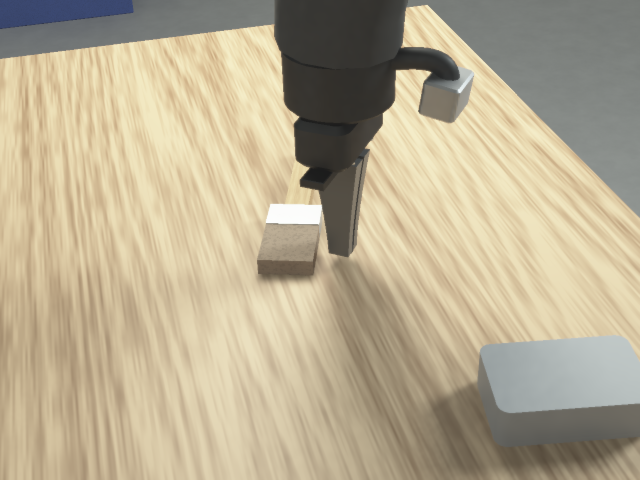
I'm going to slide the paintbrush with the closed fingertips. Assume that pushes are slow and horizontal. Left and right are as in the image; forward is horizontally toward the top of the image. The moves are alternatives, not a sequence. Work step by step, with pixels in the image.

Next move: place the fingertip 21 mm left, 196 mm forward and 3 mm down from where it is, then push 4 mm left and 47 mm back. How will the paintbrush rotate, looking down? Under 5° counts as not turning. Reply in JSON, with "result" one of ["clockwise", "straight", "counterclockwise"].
Center of mass: (296, 211)
Path: (314, 125) to (309, 152)
The line of the push goes through the center of mass.
That leaves almost no lever to turn it.
Answer: {"result": "straight"}

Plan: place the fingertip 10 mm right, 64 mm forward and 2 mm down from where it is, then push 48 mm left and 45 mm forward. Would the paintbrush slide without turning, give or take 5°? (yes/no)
Center of mass: (296, 211)
Path: (354, 204) to (293, 175)
Looking along the push, its line passes 37 mm right of the center of mass.
Pushing on the right turns it counterclockwise.
Answer: no

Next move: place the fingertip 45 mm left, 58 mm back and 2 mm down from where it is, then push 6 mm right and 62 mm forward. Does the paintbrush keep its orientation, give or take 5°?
Center of mass: (296, 211)
Path: (276, 305) to (288, 251)
The line of the push goes through the center of mass.
That leaves almost no lever to turn it.
Answer: Yes

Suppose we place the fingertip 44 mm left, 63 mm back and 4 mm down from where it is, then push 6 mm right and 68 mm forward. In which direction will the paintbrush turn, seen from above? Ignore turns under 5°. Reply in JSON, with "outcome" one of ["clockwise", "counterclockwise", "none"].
Center of mass: (296, 211)
Path: (277, 311) to (289, 251)
The line of the push goes through the center of mass.
That leaves almost no lever to turn it.
Answer: {"outcome": "none"}

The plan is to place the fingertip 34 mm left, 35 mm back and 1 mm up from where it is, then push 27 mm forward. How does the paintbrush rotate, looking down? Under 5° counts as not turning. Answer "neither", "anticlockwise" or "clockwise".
Center of mass: (296, 211)
Path: (293, 280) to (294, 256)
Looking along the push, its line passes 1 mm left of the center of mass.
That leaves almost no lever to turn it.
Answer: neither
